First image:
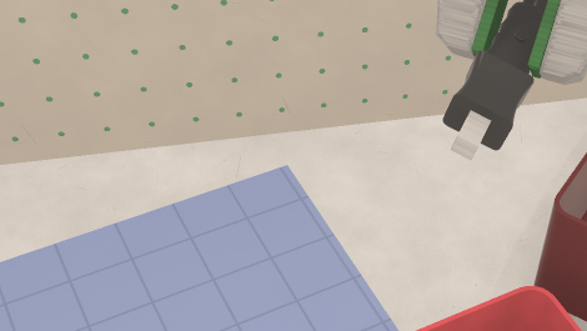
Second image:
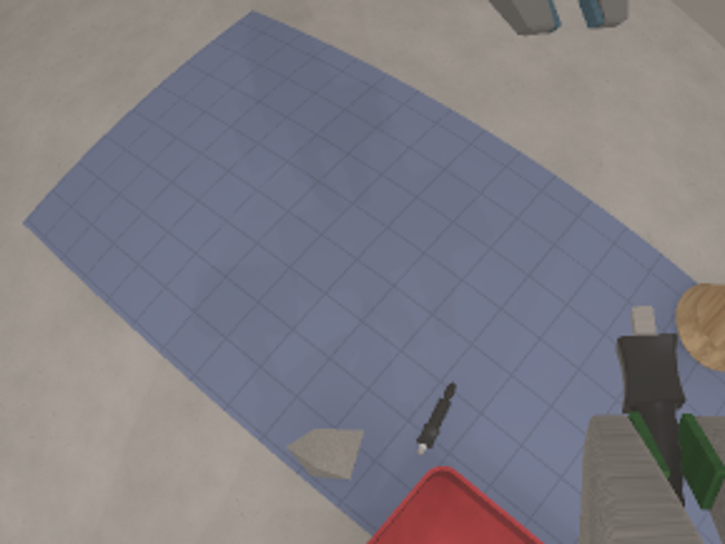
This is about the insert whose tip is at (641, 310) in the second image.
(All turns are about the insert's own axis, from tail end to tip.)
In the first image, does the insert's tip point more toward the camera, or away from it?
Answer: toward
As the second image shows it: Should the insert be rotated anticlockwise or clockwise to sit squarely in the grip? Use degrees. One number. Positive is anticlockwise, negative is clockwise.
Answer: -16
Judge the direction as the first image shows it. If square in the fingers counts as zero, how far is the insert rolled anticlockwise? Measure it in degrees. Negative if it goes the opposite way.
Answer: -16
